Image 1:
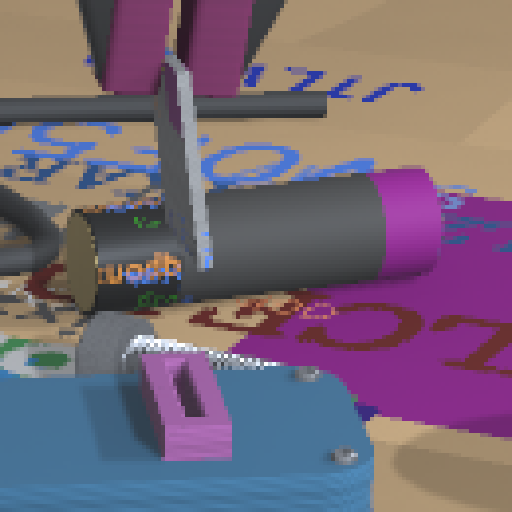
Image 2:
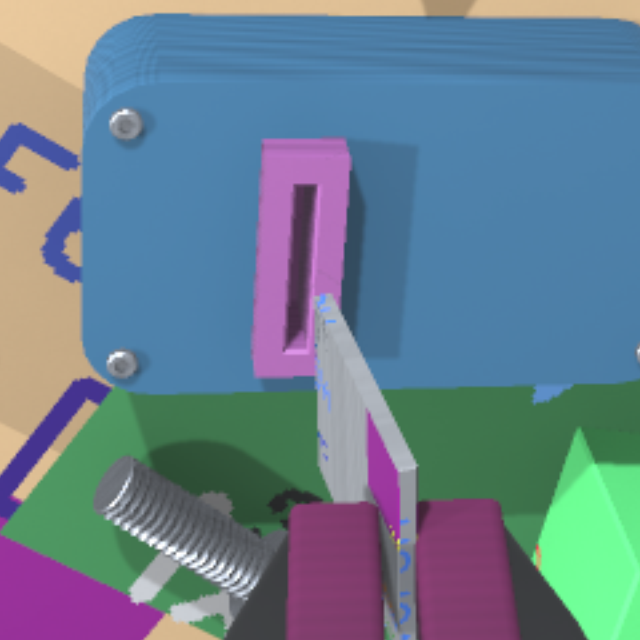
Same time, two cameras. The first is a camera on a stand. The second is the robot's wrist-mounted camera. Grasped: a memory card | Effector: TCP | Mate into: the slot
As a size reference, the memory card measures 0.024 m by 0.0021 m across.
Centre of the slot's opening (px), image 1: [185, 388]
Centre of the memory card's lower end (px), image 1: [189, 245]
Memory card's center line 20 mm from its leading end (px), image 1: [174, 125]
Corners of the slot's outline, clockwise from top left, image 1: [167, 361], [183, 360], [204, 416], [186, 417]
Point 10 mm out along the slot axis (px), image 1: [187, 330]
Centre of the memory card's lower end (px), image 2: [324, 381]
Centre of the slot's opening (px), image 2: [301, 271]
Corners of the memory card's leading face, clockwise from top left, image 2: [313, 295], [330, 292], [335, 462], [318, 465]
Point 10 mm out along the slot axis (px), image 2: [310, 312]
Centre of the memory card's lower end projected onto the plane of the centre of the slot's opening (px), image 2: [302, 271]
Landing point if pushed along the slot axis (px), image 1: [185, 388]
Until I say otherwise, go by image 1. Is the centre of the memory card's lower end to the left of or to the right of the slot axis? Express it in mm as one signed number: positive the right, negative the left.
-0.1
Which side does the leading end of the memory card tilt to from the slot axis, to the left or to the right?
Right
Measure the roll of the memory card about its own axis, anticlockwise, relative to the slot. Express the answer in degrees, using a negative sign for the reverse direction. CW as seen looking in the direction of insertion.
5.1
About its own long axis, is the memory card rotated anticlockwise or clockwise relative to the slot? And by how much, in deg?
Anticlockwise, 5.1°
